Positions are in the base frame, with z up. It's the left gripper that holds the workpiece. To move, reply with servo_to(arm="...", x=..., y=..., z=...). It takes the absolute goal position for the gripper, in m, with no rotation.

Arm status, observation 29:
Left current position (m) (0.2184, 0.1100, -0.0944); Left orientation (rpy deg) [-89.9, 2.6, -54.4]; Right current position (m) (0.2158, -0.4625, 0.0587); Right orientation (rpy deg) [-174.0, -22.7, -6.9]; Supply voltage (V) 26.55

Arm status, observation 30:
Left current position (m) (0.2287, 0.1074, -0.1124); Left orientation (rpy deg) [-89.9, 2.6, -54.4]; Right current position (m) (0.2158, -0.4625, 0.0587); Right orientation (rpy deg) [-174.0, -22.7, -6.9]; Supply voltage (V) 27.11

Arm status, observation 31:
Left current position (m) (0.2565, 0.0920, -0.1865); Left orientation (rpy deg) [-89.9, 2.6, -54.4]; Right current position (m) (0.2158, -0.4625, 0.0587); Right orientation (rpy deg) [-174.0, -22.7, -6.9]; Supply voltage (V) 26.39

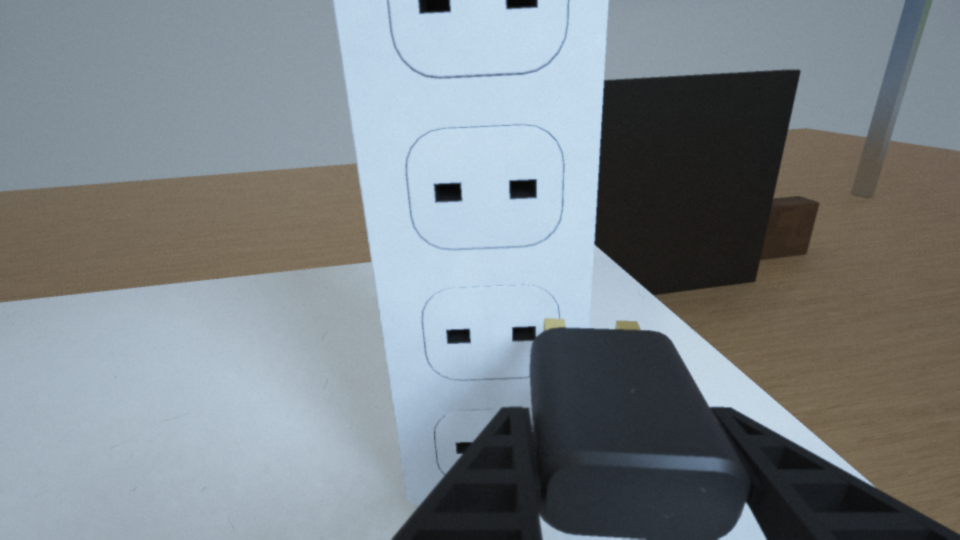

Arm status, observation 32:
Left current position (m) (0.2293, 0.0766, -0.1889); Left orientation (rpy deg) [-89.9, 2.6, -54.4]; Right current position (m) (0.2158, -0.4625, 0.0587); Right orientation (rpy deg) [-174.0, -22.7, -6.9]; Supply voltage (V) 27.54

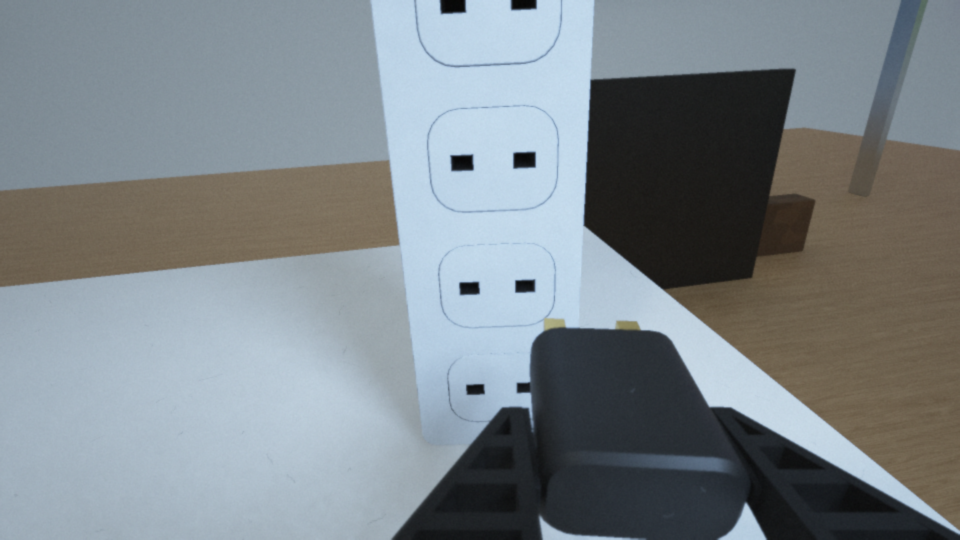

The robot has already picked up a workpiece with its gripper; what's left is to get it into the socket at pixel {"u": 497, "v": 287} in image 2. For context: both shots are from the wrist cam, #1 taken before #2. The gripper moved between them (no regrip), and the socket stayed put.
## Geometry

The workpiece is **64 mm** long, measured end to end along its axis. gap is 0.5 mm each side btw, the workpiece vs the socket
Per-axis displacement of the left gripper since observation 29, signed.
(0.0109, -0.0334, -0.0945)
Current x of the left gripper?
0.2293
